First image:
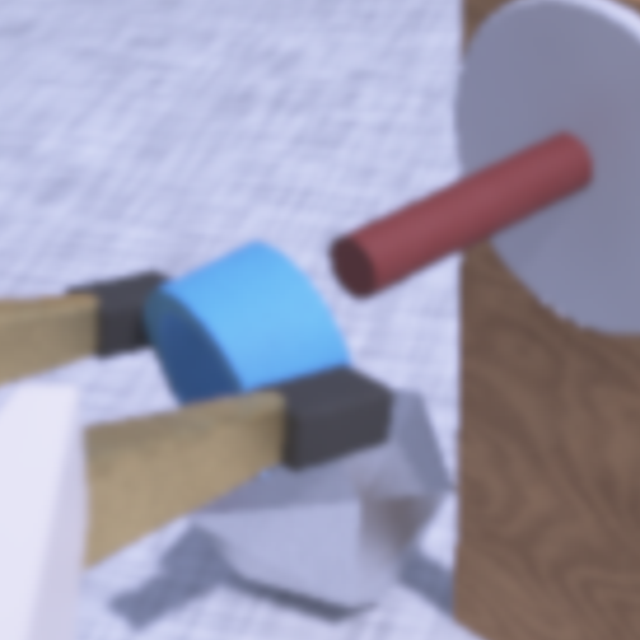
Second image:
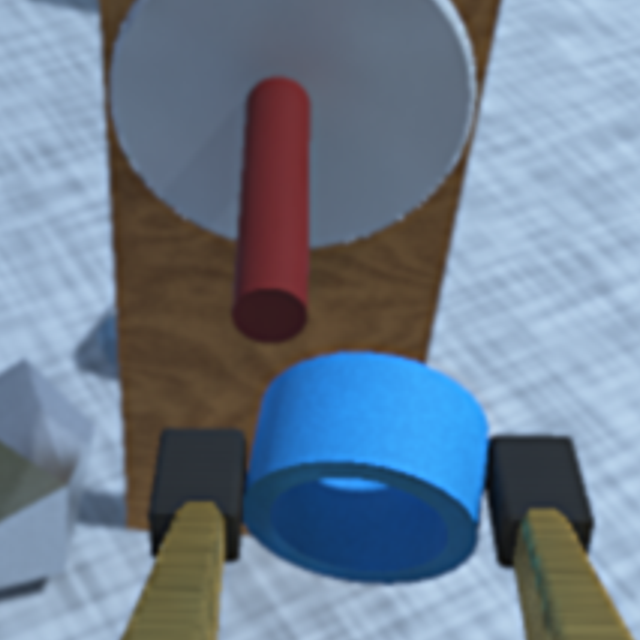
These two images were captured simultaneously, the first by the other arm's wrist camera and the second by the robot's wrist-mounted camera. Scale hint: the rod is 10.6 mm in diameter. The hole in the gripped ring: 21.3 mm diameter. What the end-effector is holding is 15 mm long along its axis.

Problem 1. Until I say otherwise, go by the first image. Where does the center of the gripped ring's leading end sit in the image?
(297, 334)
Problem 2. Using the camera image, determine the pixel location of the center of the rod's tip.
(352, 268)
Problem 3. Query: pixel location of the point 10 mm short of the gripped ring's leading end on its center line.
(235, 368)
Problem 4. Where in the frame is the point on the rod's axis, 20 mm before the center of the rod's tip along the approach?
(250, 318)
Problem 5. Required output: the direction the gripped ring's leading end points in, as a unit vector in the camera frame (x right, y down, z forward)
[0.82, -0.45, 0.35]
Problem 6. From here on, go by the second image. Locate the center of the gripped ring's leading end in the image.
(374, 422)
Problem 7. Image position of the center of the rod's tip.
(269, 316)
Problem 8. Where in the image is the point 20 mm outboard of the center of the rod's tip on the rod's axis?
(265, 423)
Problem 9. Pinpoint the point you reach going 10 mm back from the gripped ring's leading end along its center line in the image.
(364, 490)
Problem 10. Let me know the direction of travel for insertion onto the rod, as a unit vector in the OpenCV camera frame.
[0.02, -0.77, 0.64]
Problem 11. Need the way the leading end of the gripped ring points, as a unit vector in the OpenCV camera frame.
[0.16, -0.84, 0.52]
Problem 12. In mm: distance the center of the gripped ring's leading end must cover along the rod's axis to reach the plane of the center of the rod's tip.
22.8 mm
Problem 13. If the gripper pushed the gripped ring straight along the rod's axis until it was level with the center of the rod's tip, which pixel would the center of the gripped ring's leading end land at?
(370, 298)
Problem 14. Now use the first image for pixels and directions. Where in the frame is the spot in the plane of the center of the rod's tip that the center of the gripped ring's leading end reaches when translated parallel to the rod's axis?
(415, 274)
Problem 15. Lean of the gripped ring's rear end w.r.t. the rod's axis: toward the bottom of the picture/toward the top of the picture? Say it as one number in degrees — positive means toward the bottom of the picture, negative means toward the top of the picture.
+2
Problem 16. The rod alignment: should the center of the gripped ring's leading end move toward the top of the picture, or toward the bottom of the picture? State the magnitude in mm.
Up, 4.9 mm
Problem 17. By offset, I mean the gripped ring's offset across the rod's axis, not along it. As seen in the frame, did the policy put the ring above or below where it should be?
Below
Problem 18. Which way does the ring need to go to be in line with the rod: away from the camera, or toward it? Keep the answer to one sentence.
It needs to go away from the camera.
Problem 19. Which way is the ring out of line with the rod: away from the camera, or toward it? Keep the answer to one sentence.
It is out of line toward the camera.
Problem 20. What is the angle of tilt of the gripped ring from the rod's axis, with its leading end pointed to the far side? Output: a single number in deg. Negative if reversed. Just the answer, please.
-11
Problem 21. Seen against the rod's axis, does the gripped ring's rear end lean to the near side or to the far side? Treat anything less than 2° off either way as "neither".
Far side
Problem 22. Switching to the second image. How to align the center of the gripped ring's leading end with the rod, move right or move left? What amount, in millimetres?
Left, 13.7 mm
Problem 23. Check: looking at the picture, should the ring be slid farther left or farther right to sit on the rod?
Farther left
